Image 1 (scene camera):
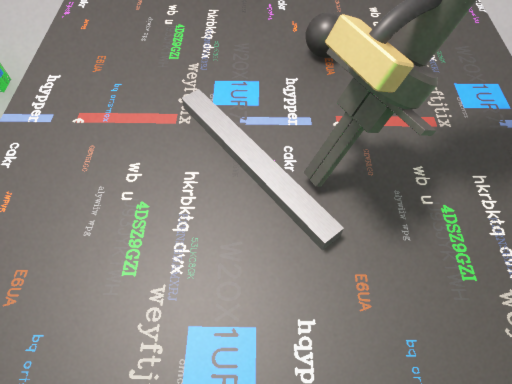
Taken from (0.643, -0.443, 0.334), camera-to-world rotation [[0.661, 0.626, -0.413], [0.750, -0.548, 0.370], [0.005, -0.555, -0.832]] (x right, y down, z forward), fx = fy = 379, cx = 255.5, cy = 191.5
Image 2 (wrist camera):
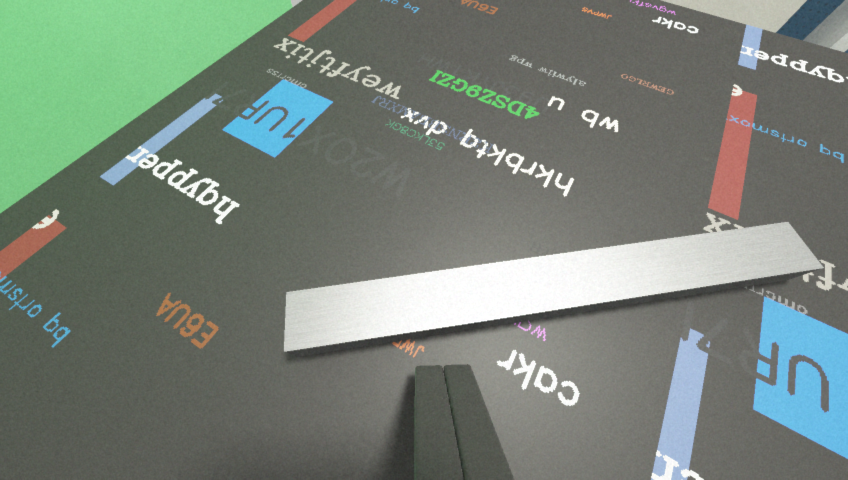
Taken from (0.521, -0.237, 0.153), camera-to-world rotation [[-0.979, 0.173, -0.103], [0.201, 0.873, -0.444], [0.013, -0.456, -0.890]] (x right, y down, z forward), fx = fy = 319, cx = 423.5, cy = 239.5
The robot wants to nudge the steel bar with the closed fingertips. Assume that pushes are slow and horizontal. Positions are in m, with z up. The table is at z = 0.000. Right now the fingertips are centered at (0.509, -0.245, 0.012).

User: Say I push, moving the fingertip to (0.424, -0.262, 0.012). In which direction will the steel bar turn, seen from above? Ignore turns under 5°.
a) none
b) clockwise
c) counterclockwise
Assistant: a

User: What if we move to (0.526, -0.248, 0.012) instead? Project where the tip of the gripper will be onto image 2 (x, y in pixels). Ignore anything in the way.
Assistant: (401, 375)
